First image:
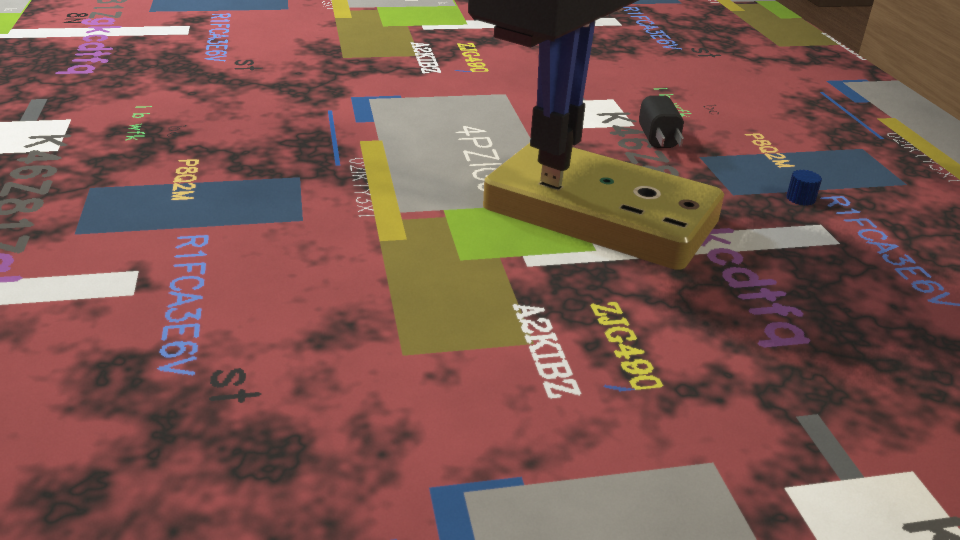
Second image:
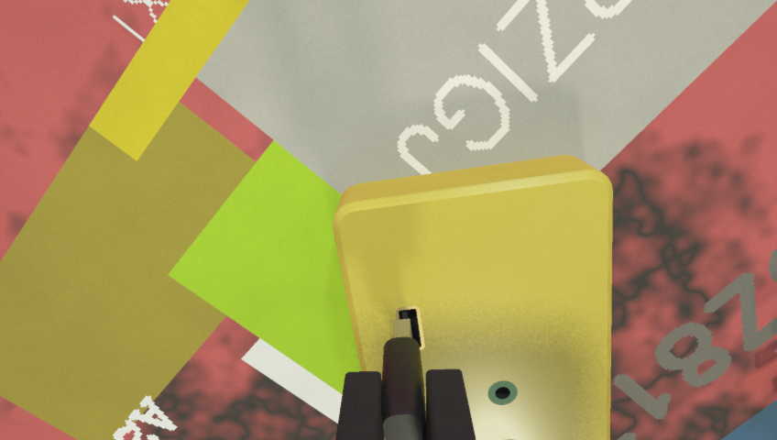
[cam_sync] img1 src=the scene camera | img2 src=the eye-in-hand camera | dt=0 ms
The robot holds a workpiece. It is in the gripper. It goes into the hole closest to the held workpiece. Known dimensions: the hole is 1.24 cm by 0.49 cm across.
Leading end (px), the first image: [550, 182]
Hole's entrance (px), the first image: [550, 185]
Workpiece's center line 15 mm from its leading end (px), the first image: [553, 159]
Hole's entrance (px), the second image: [410, 329]
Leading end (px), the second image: [404, 337]
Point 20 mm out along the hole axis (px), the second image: [412, 376]
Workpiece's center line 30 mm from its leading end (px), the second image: [404, 423]
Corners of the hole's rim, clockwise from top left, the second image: [398, 310], [416, 308], [421, 347], [404, 349]
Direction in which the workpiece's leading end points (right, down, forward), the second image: [0.01, -0.37, 0.93]
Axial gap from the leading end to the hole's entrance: 2.6 mm
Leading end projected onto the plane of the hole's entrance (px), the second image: [403, 332]
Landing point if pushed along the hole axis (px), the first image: [550, 186]
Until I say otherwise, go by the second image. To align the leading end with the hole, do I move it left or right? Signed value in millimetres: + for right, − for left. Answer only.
1.8
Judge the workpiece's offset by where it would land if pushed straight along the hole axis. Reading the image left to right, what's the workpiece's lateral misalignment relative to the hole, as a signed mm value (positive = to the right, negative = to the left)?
-1.8 mm
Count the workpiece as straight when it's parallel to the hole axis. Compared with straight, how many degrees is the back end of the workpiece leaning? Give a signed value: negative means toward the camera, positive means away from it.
+2°
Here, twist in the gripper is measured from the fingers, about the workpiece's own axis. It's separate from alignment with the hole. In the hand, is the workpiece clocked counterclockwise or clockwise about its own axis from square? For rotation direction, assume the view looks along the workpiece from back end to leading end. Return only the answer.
Counterclockwise
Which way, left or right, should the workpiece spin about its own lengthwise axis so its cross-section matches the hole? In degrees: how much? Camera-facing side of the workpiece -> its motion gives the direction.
Left, 1 deg
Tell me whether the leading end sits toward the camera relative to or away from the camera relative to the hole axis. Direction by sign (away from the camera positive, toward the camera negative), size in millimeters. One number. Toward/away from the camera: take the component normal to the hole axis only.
0.9
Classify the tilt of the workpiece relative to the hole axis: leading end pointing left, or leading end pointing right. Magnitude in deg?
Right, 1 deg
